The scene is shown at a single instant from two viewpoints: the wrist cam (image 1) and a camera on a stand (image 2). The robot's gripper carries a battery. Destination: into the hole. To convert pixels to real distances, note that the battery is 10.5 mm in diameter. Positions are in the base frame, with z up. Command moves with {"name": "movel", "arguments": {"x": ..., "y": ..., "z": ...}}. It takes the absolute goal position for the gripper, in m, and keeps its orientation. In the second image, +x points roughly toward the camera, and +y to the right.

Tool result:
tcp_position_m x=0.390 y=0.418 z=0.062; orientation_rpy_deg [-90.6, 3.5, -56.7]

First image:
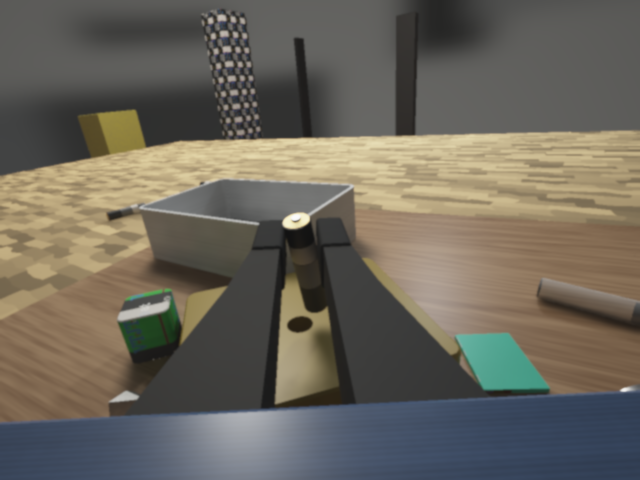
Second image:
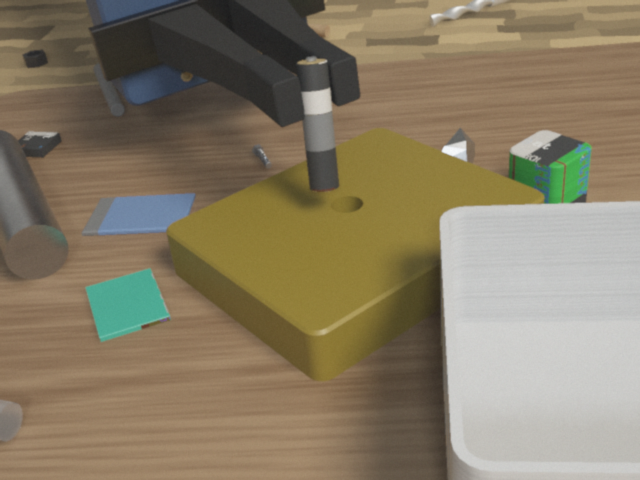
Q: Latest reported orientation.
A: [-90.6, 3.5, -56.7]

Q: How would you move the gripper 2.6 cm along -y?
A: {"name": "movel", "arguments": {"x": 0.390, "y": 0.392, "z": 0.062}}

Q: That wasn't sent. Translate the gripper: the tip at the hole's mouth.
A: {"name": "movel", "arguments": {"x": 0.386, "y": 0.425, "z": 0.052}}
